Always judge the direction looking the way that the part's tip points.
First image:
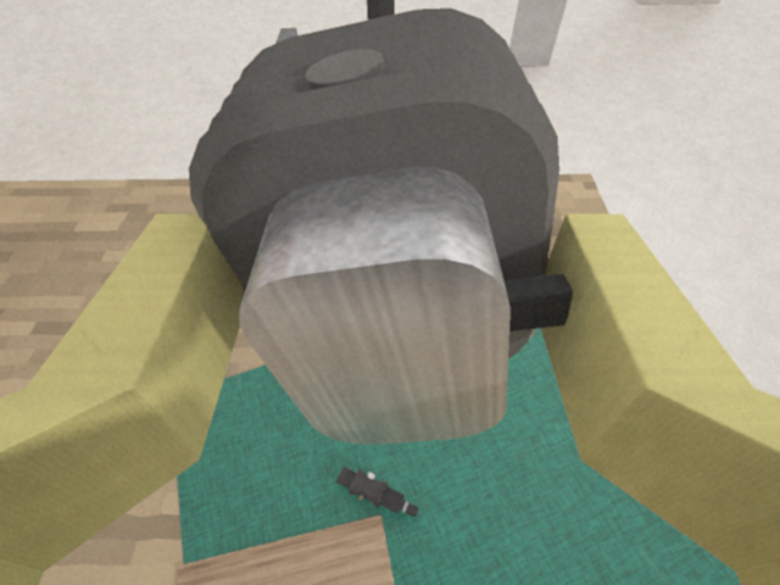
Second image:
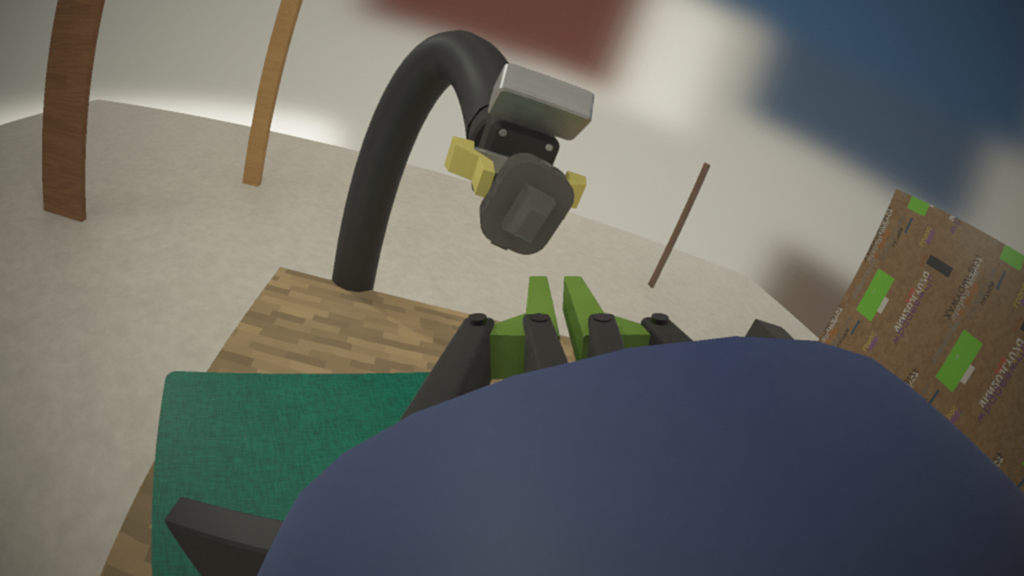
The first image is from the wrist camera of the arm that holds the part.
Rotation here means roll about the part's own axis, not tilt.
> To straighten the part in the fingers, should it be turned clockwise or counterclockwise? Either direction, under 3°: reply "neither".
clockwise
